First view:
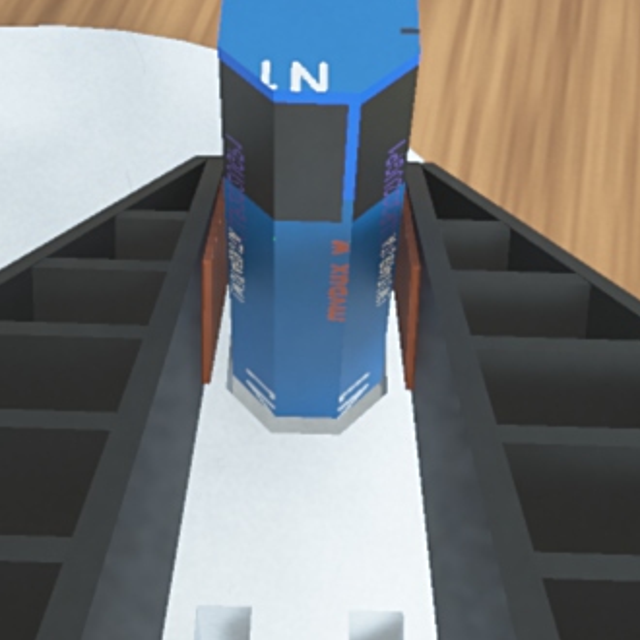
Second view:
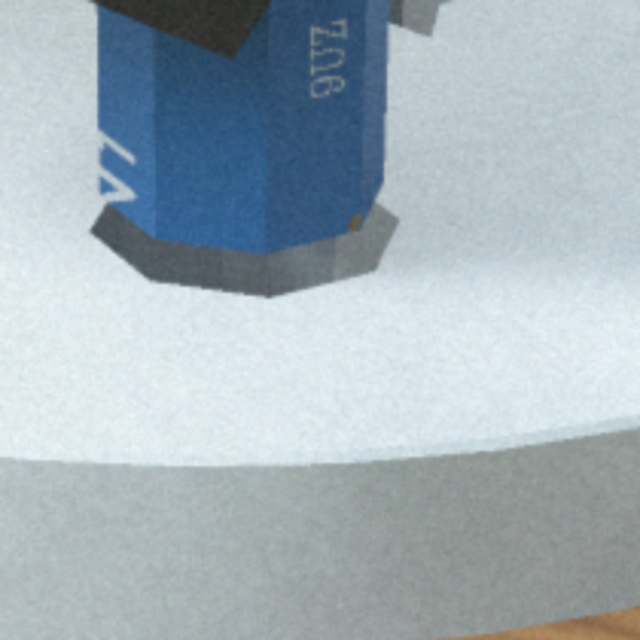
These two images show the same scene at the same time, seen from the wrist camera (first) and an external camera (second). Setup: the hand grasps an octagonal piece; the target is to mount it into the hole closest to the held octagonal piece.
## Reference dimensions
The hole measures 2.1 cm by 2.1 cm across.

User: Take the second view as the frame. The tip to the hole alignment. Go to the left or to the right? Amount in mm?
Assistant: right, 0.3 mm
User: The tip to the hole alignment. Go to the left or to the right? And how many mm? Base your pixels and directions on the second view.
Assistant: right, 0.3 mm
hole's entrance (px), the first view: [307, 361]
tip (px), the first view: [308, 351]
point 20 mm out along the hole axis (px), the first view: [310, 272]
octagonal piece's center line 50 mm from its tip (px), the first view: [317, 85]
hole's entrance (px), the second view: [245, 225]
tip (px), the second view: [242, 189]
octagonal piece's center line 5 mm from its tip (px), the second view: [243, 125]
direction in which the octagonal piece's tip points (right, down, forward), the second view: [-0.08, 0.82, 0.57]
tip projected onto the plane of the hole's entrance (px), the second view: [242, 225]
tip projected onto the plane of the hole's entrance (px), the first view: [307, 362]
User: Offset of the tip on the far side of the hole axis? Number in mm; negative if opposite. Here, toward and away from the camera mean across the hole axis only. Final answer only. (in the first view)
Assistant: -0.3
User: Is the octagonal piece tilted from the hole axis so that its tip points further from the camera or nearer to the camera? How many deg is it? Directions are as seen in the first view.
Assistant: further, 0.2 degrees
